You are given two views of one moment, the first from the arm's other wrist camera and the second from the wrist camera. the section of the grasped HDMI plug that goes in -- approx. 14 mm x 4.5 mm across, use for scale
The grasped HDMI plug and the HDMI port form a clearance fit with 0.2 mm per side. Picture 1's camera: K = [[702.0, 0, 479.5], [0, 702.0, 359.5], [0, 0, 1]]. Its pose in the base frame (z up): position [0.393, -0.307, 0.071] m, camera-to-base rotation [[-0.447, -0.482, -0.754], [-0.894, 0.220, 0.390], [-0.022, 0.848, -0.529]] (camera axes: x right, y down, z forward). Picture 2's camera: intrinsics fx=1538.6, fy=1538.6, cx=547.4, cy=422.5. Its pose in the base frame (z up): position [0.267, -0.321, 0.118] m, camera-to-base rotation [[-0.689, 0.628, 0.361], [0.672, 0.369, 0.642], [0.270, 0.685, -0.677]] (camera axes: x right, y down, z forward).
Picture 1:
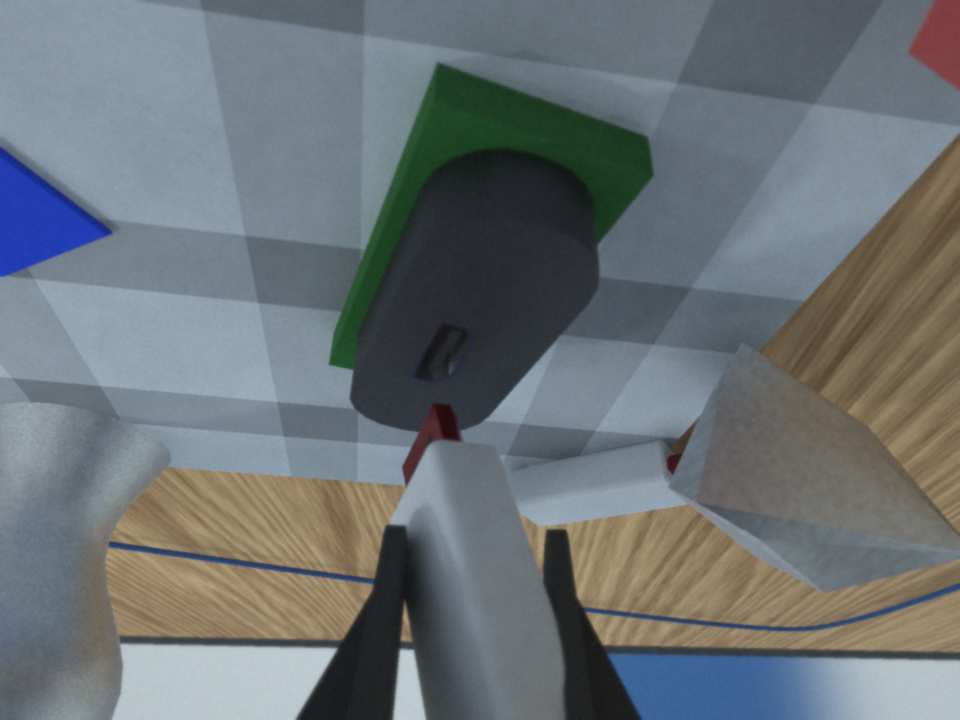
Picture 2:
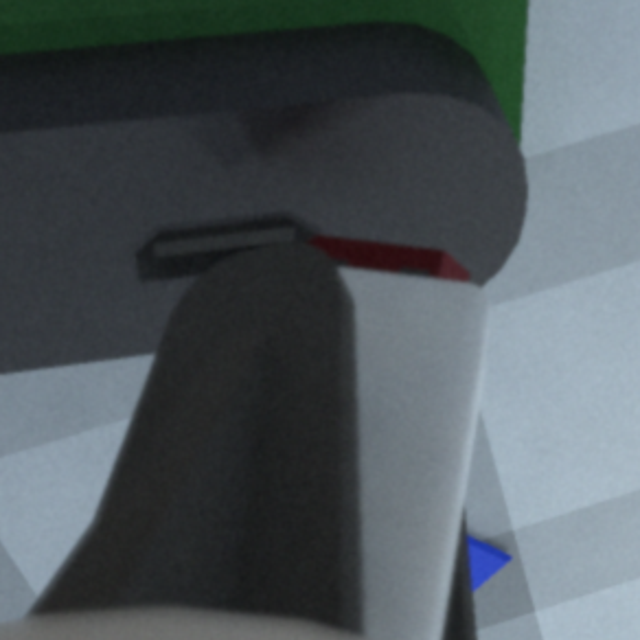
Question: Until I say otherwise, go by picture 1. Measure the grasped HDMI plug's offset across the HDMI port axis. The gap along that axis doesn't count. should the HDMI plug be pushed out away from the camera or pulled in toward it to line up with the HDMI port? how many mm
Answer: pulled in toward the camera, 11.2 mm
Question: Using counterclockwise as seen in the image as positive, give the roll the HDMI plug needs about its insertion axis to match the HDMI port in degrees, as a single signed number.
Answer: 4
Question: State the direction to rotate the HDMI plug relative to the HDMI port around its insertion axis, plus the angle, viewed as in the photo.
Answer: counterclockwise, 4°
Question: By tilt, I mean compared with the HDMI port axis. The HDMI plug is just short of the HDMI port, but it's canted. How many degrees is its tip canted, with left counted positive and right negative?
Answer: +14°
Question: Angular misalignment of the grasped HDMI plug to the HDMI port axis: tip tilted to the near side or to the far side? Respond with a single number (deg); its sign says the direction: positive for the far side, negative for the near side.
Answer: 17
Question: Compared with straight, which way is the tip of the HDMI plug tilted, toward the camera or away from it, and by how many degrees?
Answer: Away from the camera, 17°
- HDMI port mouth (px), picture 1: [444, 356]
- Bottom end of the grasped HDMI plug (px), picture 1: [430, 436]
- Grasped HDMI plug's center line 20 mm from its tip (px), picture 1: [459, 550]
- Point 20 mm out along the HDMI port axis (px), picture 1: [436, 490]
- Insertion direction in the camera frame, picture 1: [0.02, -0.85, 0.53]
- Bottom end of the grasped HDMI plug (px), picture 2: [380, 265]
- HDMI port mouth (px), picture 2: [226, 247]
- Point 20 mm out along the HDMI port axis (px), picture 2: [262, 418]
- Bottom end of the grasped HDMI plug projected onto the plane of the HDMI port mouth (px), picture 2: [363, 211]
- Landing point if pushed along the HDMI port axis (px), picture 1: [433, 394]
